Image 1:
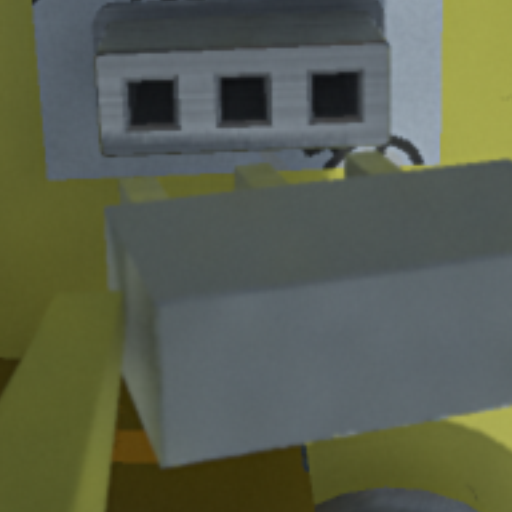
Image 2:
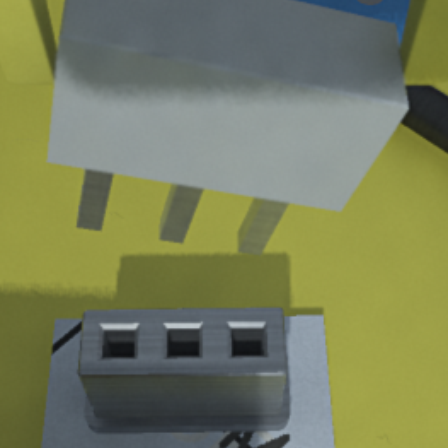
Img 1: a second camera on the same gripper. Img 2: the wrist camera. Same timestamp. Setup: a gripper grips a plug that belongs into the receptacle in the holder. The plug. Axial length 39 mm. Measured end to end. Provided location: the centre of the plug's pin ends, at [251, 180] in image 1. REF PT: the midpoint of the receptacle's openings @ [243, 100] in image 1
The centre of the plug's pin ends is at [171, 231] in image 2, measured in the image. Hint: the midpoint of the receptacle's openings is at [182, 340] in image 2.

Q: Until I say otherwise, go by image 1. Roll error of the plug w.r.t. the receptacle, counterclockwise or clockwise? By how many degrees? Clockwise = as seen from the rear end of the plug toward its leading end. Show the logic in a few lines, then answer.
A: Across its leading end, its midline runs from [119, 196] to [376, 166]
Matched to the receptacle, that would run from [119, 198] to [376, 164]
So it's rolled about 1° clockwise
So: 1° clockwise
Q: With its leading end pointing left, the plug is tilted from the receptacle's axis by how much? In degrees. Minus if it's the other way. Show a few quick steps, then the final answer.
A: Leading end at [251, 180]
30 mm back along its center line: [360, 301]
If it were straight, that would be at [263, 306]
The difference has a component of 98.0 px right
At about 12.61 px/mm, that's 98.0 / 12.61 = 7.8 mm
Its rear end leans asin(7.8 / 30) = 15° that way, so its leading end points left
So: 15
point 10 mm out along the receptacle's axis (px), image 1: [245, 122]
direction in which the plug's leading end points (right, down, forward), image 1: [-0.26, -0.28, 0.92]
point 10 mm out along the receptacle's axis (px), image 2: [179, 314]
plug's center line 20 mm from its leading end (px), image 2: [202, 143]
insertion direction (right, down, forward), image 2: [0.00, 0.49, 0.87]
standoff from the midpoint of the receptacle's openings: 33.6 mm
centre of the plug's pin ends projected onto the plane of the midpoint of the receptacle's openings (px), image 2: [182, 336]
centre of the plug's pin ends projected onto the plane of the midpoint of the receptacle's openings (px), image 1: [243, 94]
